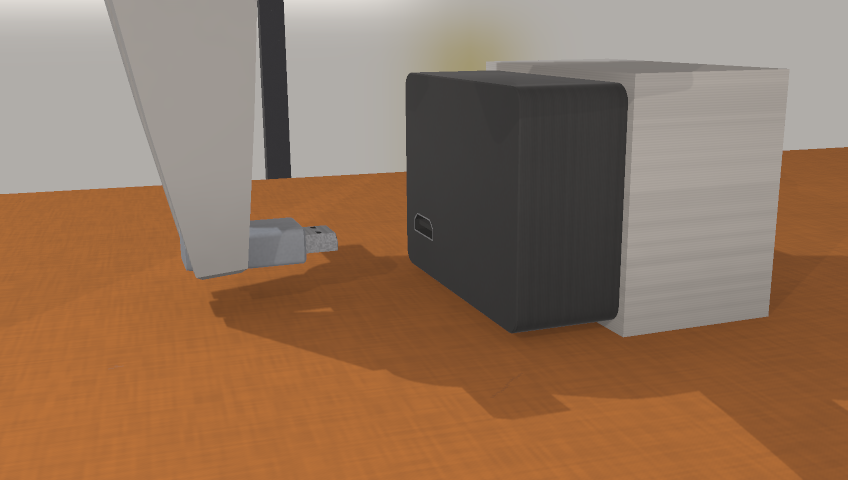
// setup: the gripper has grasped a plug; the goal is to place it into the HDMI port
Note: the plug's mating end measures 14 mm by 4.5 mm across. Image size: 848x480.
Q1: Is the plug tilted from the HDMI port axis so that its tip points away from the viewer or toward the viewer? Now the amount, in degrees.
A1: 0°

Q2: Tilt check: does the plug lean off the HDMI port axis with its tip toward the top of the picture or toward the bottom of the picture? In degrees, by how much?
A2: 0°

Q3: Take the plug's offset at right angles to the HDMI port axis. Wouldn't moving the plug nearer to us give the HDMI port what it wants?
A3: No

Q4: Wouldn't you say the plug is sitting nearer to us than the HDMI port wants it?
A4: Yes
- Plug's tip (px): (331, 236)
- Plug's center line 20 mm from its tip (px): (258, 243)
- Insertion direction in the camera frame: [0.94, -0.09, 0.33]
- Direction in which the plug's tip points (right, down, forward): [0.94, -0.09, 0.33]
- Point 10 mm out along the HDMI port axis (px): (390, 228)
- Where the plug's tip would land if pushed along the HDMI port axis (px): (426, 228)
